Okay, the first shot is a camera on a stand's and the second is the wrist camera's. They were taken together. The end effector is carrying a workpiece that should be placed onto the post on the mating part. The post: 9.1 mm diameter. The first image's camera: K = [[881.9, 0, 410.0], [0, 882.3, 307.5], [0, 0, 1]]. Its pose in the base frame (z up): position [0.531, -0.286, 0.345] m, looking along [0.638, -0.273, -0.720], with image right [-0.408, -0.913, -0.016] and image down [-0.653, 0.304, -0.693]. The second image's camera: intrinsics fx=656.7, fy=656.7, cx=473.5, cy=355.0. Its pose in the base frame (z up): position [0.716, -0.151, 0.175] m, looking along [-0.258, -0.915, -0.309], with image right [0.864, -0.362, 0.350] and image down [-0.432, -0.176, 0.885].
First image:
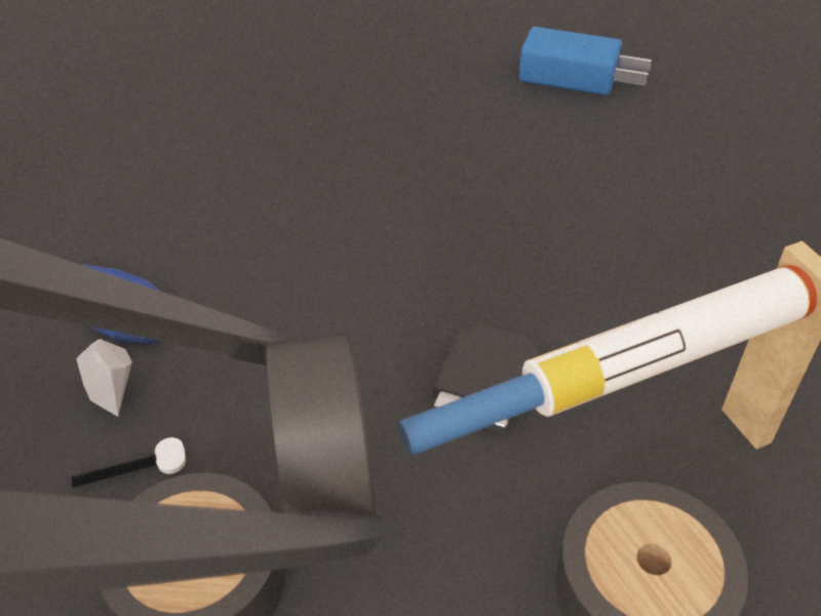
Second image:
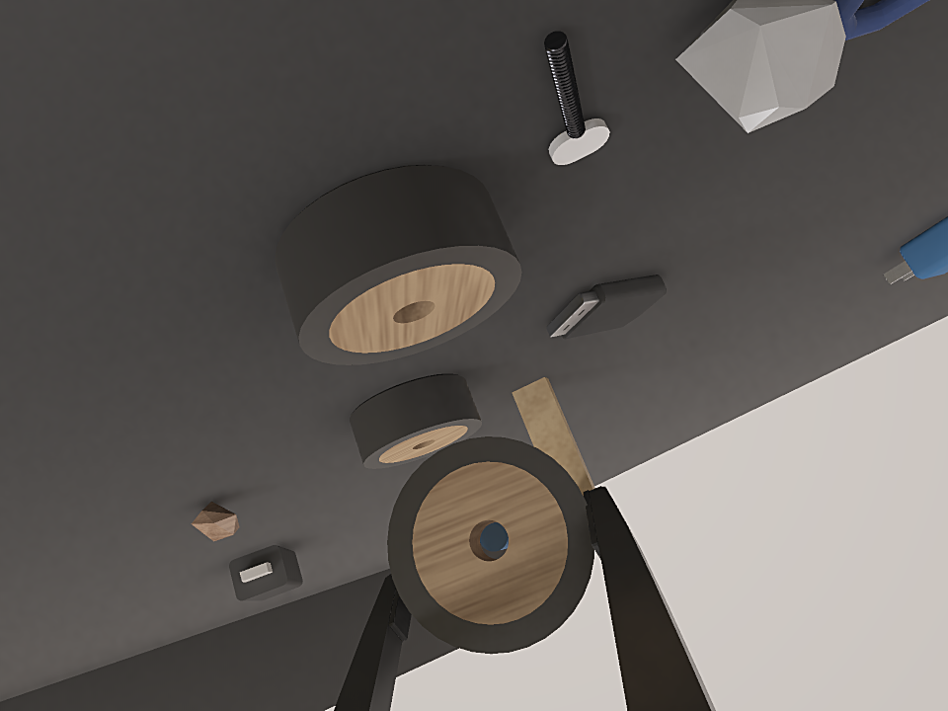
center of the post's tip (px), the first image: [404, 438]
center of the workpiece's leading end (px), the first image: [361, 434]
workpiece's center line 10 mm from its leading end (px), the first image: [321, 440]
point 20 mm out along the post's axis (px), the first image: [328, 467]
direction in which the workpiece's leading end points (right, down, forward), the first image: [0.98, -0.13, 0.12]
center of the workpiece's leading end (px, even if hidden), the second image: [497, 540]
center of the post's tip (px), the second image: [493, 535]
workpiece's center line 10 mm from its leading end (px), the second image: [493, 540]
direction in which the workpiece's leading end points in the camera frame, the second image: [0.14, 0.27, 0.95]
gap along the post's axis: 10 mm
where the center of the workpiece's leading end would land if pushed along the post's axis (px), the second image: [508, 537]
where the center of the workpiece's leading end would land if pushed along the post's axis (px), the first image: [397, 420]
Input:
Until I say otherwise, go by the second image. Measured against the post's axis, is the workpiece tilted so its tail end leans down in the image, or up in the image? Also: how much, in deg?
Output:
up, 2°
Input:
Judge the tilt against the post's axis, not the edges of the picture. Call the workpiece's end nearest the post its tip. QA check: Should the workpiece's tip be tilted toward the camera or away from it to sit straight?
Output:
The tip should be tilted 14° toward the camera.
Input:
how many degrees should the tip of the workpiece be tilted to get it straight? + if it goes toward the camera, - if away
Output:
+14°
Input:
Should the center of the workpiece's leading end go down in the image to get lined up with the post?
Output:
no
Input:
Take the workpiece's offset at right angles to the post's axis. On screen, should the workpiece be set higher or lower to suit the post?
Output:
higher
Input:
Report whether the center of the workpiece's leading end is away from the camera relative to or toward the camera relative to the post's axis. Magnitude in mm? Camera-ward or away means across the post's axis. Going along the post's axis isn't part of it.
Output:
toward, 4 mm
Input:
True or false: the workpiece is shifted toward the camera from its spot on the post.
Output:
True
